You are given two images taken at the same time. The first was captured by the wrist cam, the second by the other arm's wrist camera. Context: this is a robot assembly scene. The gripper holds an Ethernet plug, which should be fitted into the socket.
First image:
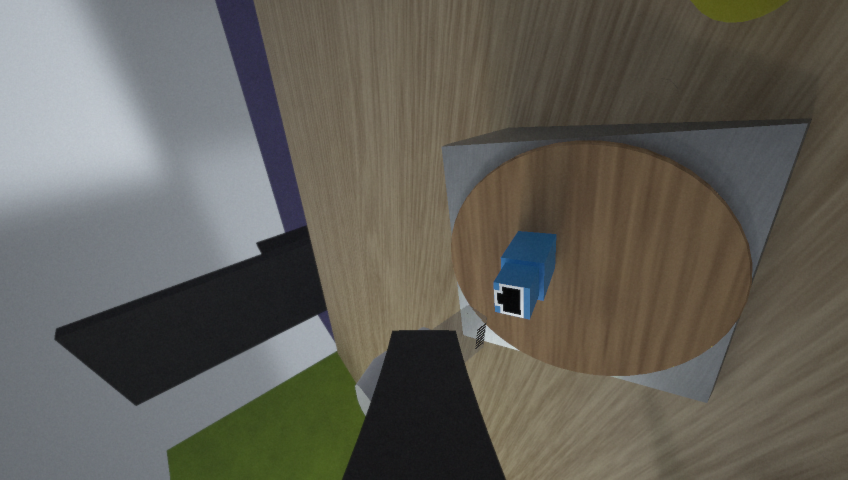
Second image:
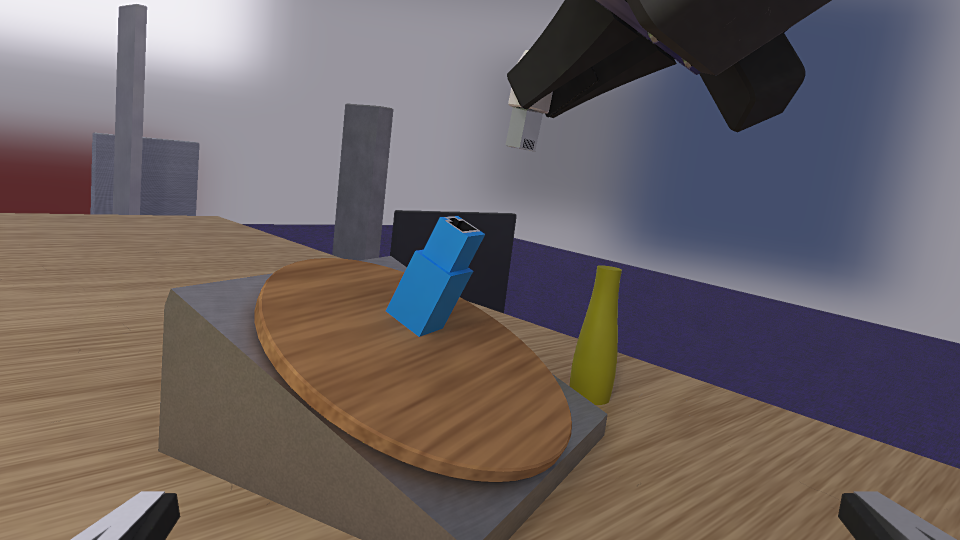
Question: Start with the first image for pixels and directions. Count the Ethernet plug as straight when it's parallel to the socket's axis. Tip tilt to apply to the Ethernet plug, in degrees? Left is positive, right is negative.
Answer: +18.1°
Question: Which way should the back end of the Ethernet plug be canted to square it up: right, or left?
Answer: It should be canted right.
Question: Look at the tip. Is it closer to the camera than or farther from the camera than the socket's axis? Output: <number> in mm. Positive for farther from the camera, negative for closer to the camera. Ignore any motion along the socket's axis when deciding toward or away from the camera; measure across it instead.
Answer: -14.2
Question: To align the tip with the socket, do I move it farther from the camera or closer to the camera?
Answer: farther
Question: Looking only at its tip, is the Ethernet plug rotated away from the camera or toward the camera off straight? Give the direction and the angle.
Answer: Toward the camera, 5.6°
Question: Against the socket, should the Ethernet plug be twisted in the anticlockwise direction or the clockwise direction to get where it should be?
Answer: anticlockwise
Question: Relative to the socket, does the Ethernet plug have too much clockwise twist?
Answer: Yes.
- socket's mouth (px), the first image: [511, 300]
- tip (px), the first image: [476, 325]
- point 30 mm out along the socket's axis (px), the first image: [484, 356]
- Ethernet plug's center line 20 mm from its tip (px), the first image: [423, 366]
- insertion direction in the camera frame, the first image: [0.50, -0.43, 0.75]
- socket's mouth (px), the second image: [462, 225]
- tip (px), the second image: [520, 148]
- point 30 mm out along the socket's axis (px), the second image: [498, 156]
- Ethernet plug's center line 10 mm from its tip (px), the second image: [525, 122]
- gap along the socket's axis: 33.9 mm
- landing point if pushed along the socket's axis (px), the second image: [481, 224]
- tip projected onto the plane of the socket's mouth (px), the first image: [510, 266]
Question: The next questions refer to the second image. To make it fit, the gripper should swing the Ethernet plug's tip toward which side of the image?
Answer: Left
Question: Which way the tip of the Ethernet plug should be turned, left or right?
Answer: It should be turned to the left.
